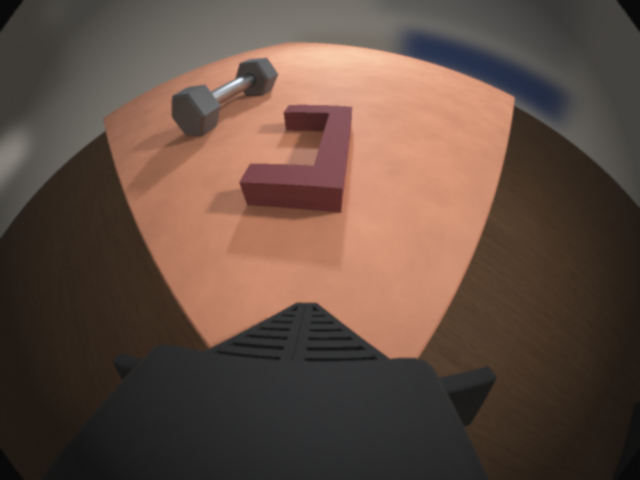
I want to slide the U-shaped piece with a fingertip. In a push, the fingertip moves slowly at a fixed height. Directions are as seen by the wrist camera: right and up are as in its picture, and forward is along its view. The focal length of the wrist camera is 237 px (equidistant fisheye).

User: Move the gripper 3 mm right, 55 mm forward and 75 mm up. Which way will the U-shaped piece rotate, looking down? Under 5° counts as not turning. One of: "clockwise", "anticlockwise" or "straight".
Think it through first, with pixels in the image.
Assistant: The push goes from (306, 306) to (315, 180).
In the image, it goes mostly up.
The center of mass is at (319, 144).
The push's line passes through the center of mass.
Pushing up, through the center of mass, slides it with almost no turn.
Answer: straight
